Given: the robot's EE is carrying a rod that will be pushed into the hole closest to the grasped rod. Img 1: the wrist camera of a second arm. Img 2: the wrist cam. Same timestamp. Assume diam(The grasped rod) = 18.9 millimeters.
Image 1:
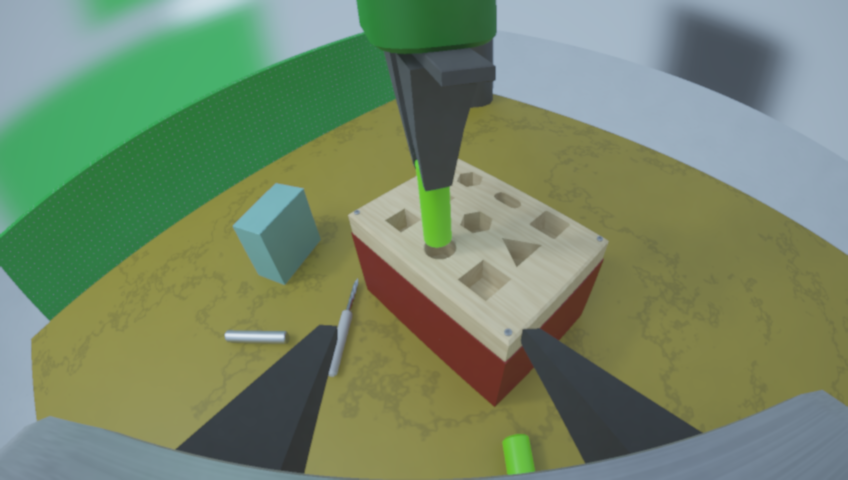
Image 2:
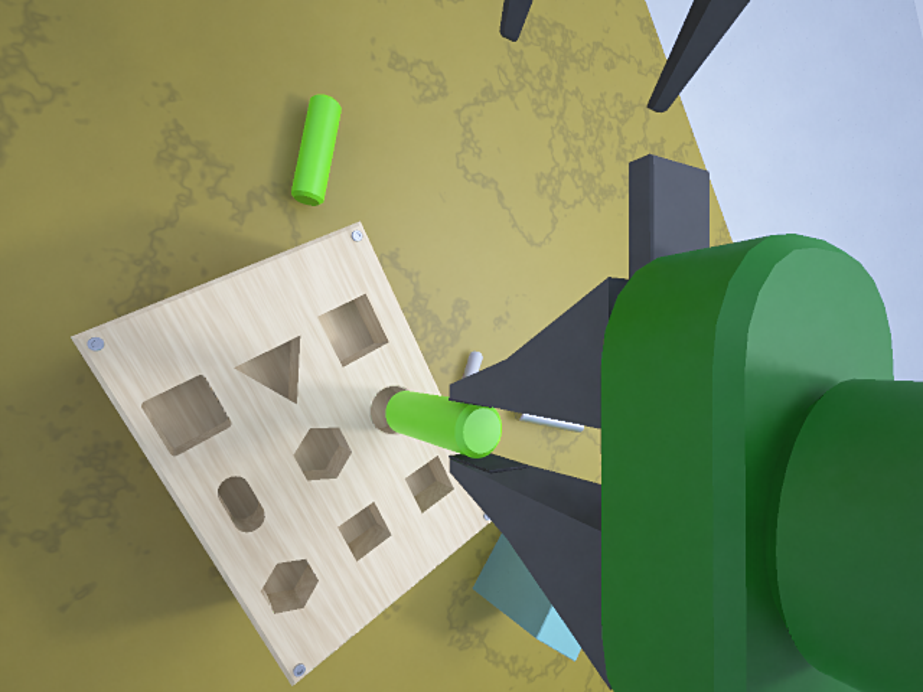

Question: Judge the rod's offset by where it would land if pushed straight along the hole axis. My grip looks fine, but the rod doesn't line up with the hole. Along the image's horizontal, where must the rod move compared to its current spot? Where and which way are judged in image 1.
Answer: To the right of it.

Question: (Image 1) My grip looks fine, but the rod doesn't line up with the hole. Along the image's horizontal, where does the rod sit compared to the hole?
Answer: To the left of it.
